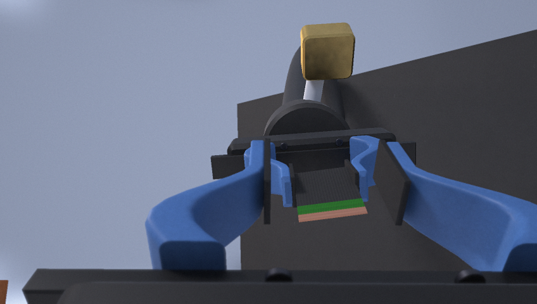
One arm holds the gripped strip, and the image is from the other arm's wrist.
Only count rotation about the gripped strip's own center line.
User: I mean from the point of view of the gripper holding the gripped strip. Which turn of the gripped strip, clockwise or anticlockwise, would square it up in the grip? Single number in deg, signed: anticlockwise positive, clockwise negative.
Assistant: 4
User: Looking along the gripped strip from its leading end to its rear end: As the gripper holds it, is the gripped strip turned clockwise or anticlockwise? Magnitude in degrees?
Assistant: Anticlockwise, 4 degrees
